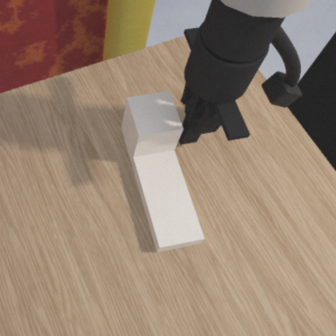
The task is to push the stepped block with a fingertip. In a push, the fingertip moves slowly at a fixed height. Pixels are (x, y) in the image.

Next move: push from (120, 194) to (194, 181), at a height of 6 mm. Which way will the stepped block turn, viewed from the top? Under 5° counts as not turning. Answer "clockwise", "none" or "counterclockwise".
counterclockwise
